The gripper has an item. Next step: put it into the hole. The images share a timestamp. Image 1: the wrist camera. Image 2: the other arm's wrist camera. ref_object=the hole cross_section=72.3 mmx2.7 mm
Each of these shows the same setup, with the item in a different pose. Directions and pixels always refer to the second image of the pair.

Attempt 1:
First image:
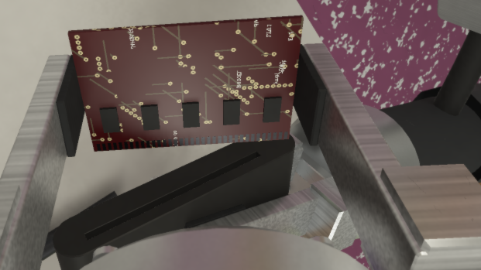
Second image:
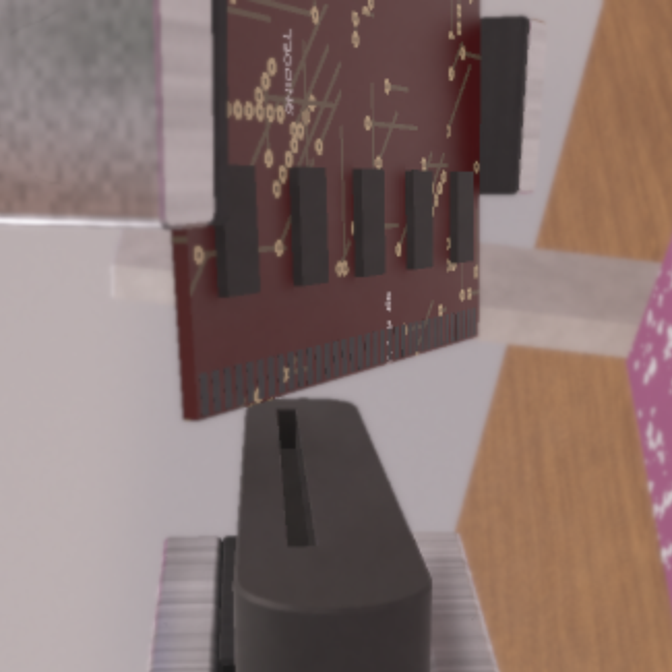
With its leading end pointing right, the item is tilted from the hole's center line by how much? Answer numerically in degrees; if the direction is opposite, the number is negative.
2

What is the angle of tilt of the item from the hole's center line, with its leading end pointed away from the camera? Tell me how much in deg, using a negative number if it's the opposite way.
-2

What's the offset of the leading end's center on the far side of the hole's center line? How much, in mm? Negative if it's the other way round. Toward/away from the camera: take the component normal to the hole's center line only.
-10
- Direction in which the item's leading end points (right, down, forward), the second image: [0.05, 0.96, 0.29]

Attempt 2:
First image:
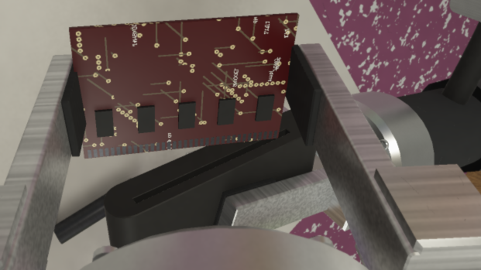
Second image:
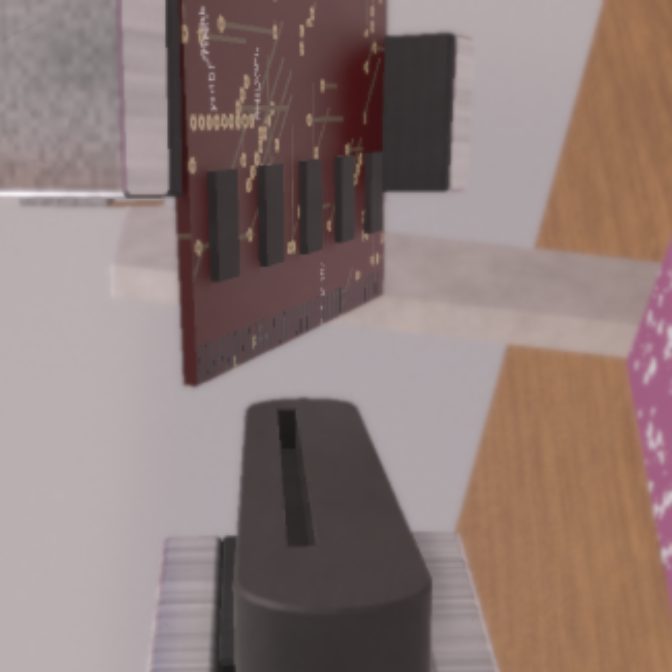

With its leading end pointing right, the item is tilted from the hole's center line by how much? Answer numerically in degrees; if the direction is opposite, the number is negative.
0

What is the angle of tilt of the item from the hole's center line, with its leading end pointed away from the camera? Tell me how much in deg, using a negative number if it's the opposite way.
2

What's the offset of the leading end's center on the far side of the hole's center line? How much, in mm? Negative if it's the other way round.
14
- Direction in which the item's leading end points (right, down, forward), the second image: [0.03, 0.93, 0.35]

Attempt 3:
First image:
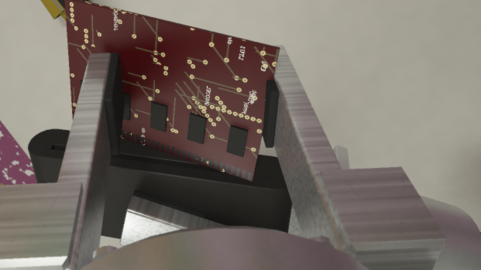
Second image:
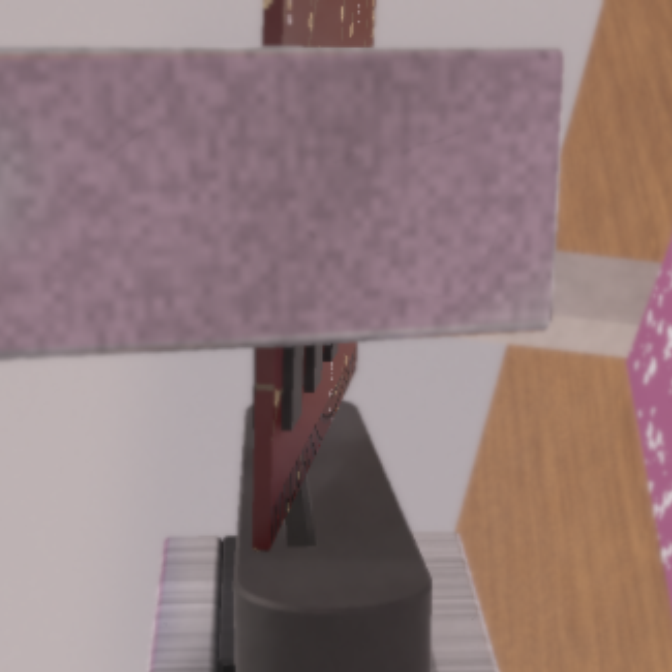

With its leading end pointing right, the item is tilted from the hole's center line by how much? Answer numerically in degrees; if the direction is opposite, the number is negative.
-2

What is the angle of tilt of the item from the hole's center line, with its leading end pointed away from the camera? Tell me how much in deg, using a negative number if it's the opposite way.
5

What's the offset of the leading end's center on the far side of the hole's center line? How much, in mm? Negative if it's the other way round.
-5
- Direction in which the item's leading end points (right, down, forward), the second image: [-0.02, 0.92, 0.40]

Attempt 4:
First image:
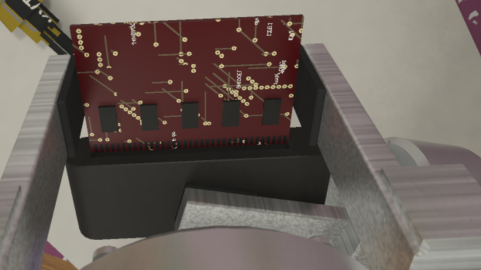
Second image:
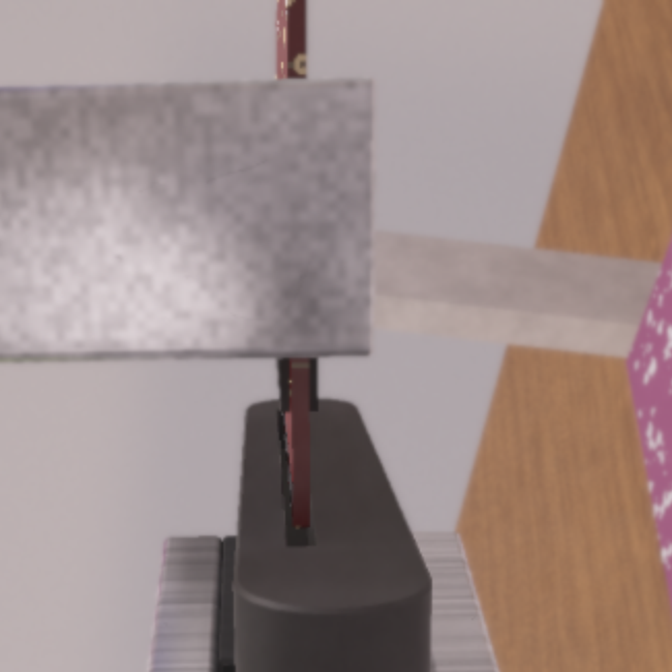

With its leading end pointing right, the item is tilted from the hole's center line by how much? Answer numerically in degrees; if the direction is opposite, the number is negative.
0

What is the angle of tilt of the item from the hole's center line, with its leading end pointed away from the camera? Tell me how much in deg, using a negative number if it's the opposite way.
0

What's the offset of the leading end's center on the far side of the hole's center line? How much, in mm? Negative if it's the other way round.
0
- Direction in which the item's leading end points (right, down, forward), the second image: [0.02, 0.95, 0.31]

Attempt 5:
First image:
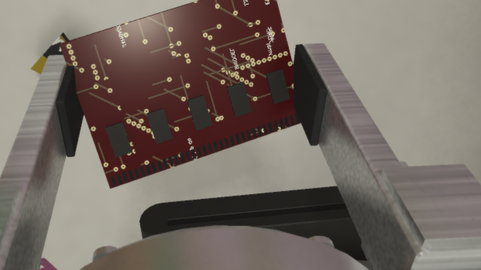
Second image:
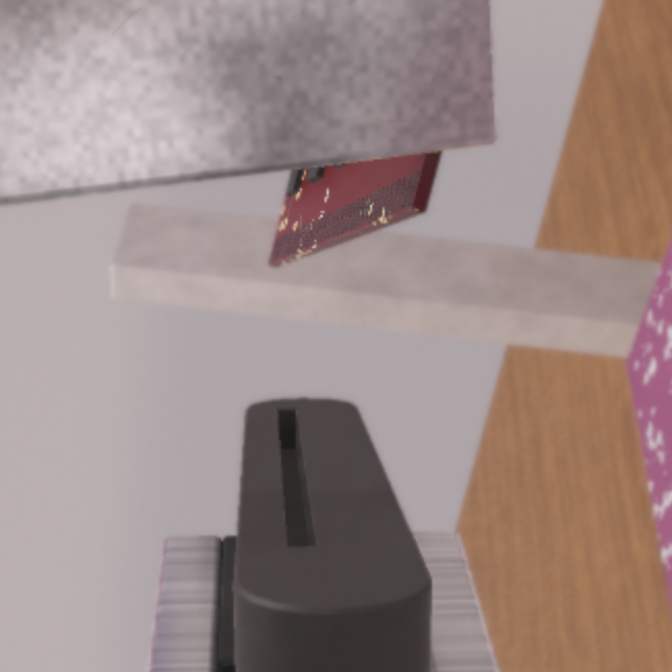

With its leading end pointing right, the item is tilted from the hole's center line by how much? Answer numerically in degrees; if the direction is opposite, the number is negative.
-15

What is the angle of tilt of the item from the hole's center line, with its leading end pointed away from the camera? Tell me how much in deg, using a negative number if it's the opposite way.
-12

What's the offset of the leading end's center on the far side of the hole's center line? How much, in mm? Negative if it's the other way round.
19
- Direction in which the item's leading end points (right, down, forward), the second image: [-0.25, 0.96, 0.13]
